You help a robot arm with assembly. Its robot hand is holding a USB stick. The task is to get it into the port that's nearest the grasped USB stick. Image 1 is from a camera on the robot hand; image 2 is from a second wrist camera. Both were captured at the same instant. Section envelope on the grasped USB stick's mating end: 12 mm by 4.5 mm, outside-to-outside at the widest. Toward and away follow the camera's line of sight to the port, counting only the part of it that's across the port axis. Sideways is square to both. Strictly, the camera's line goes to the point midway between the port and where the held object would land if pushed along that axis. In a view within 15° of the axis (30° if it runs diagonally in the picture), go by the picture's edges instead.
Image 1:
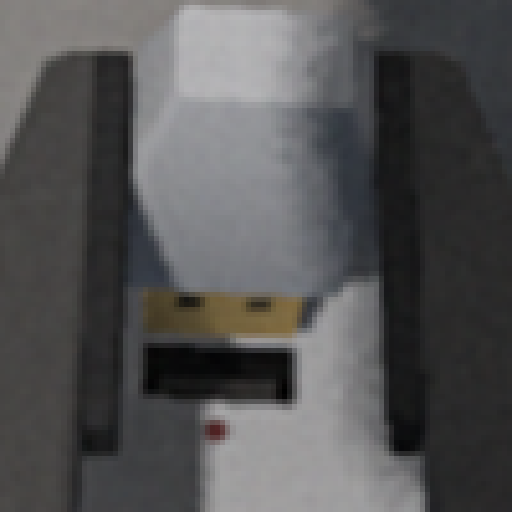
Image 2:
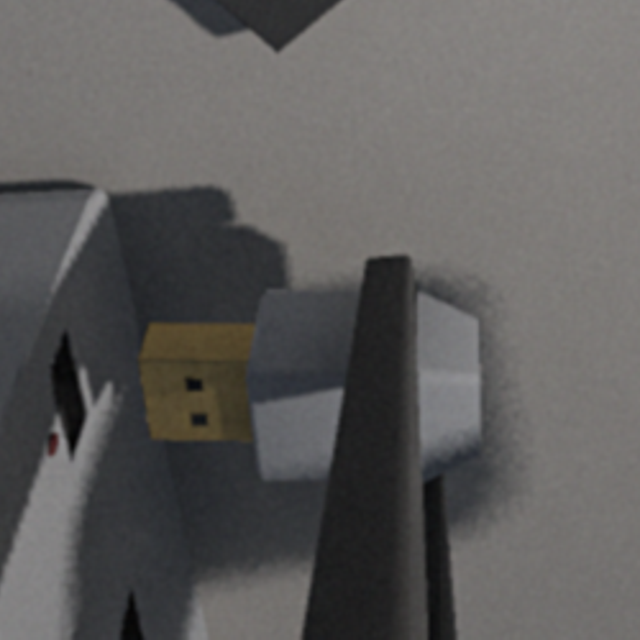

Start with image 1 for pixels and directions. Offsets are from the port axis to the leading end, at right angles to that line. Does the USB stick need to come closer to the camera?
Yes.
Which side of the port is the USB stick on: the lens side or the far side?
the far side
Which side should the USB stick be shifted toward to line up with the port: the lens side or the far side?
the lens side
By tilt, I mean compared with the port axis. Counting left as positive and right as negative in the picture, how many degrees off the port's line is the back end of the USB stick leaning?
-3.3°
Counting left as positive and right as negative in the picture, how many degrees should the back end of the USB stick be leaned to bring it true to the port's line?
3.3°
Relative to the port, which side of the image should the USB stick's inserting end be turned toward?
Right
